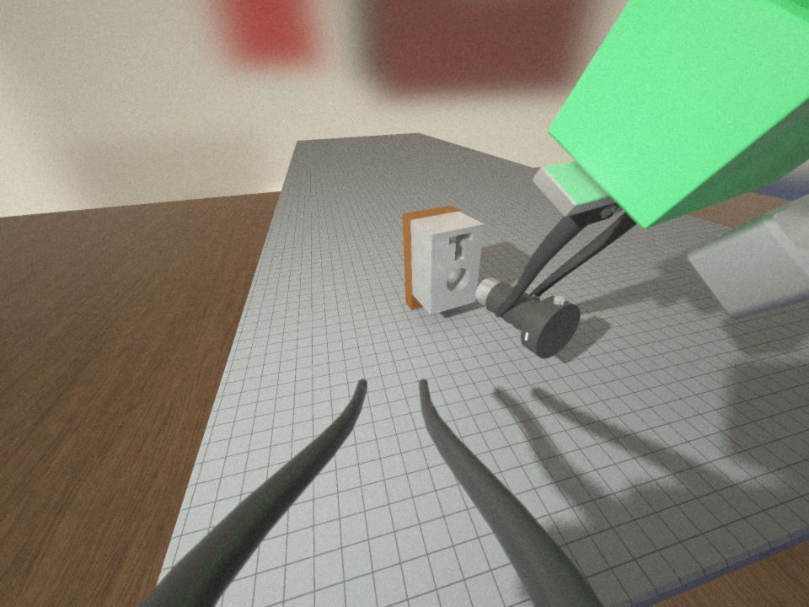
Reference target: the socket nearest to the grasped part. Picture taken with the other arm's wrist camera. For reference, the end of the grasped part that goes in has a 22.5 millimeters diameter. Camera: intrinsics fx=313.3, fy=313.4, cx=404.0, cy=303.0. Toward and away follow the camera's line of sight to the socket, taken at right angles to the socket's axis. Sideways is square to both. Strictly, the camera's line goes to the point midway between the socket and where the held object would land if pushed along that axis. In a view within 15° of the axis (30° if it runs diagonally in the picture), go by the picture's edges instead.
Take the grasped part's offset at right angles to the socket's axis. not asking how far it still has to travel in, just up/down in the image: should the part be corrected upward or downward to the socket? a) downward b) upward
a
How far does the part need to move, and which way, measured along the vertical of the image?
8.1 mm toward the bottom
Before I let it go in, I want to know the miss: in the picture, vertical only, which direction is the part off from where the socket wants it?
Up
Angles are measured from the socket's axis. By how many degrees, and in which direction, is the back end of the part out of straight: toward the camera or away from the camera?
3°, away from the camera
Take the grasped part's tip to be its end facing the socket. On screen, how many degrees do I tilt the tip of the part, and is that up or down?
6°, up
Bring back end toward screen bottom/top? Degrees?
Toward screen bottom, 6°
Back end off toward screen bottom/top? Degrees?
Toward screen top, 6°
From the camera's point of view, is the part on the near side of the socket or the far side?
The far side.
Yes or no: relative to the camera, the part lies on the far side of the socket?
Yes
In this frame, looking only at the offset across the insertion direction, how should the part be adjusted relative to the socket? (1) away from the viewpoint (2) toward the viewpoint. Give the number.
2
